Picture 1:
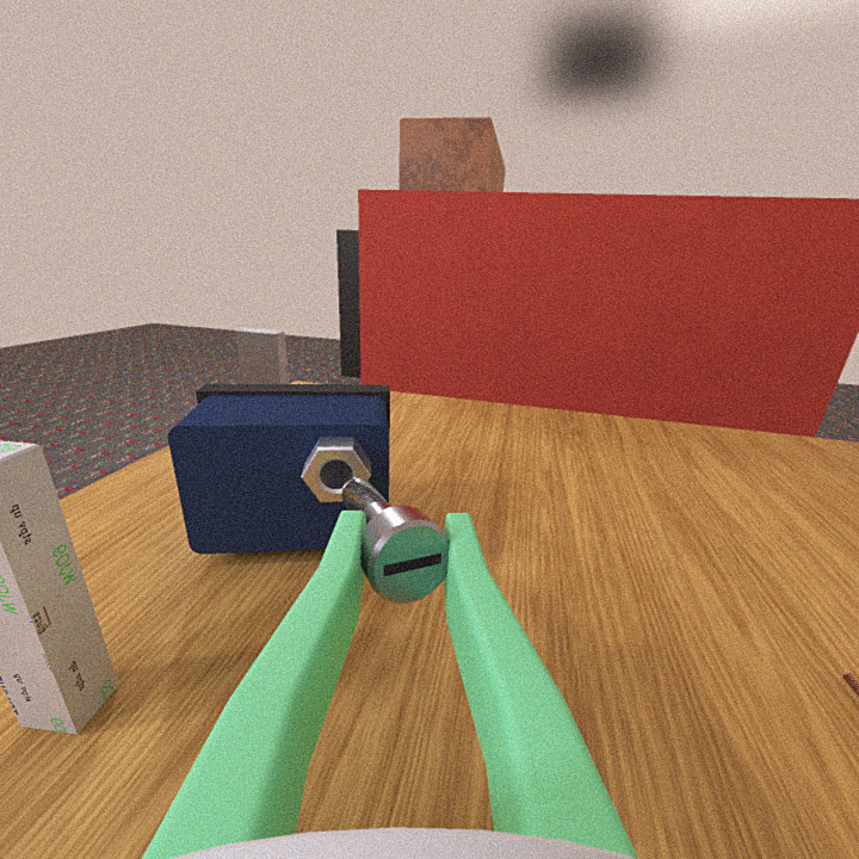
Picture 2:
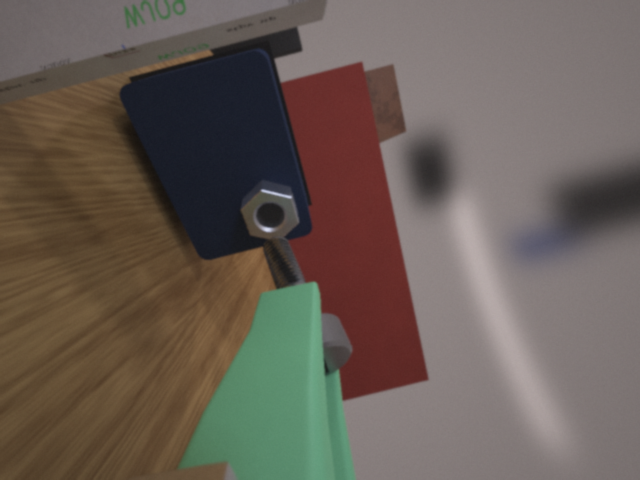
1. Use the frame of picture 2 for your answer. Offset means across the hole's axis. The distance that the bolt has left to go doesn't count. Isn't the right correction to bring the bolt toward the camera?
Yes

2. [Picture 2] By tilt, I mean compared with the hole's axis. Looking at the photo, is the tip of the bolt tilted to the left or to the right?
To the left.

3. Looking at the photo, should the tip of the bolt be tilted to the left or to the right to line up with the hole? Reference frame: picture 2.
To the right.

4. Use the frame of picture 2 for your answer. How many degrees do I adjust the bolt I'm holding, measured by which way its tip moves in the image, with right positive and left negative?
15°

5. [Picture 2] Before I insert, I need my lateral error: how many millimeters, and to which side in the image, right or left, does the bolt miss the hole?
2.4 mm, right

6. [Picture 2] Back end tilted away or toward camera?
away

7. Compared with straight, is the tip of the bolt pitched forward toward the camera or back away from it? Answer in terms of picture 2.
The tip is pitched forward toward the camera.
